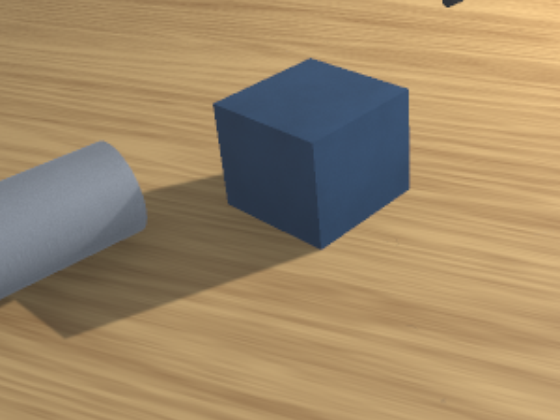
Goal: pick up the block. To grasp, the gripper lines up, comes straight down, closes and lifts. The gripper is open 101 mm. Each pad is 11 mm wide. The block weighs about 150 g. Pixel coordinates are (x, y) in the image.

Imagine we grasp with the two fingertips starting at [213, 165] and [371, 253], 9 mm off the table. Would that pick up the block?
Yes
